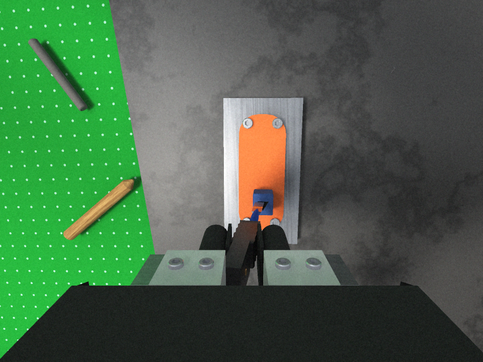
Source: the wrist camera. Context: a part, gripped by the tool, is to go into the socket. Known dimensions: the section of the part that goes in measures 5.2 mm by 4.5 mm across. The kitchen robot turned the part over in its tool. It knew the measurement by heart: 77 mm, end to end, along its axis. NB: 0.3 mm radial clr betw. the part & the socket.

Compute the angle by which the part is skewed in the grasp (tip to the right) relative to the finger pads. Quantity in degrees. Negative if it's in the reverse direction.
10

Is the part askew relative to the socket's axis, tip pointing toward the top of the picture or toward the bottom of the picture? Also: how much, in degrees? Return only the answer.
up, 4°

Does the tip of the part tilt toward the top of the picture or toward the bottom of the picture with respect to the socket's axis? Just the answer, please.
up

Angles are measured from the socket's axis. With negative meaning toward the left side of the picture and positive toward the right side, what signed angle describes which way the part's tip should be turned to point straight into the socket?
-6°

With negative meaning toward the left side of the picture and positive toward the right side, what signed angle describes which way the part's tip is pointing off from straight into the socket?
+6°

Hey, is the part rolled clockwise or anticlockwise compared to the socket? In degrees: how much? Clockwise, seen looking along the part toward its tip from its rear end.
Hard to tell from this view: somewhere between 16° clockwise and 12° anticlockwise. I'd look again from closer, or from another side.
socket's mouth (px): [262, 204]
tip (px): [259, 204]
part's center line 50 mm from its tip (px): [245, 245]
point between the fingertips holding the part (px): [244, 244]
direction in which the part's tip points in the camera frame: [0.17, -0.24, 0.96]
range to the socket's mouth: 16.1 cm
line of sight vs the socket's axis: 15°
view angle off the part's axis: 20°

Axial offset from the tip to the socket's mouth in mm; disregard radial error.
Hard to tell when looking along the axis: about 1 to 18 mm. A look from the side would settle it.
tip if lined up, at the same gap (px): [262, 207]
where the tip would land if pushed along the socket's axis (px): [259, 202]
